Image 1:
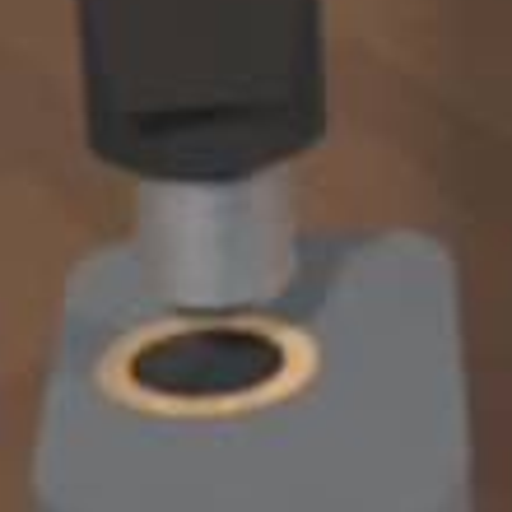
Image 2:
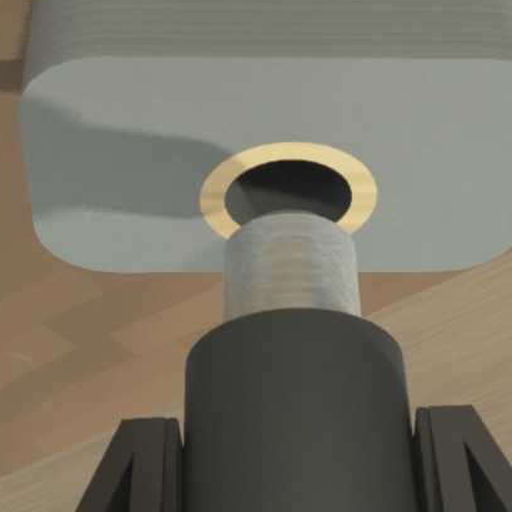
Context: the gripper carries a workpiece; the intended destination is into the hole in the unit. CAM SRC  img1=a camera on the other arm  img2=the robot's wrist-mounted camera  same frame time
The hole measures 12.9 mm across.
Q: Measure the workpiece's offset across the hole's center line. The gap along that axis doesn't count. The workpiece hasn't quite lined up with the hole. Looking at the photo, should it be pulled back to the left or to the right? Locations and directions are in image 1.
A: It should be pulled back to the left.
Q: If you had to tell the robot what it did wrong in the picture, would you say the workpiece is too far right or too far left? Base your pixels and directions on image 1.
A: I'd say it's too far right.
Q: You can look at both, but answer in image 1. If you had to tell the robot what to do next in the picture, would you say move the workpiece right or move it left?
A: I'd say move it left.
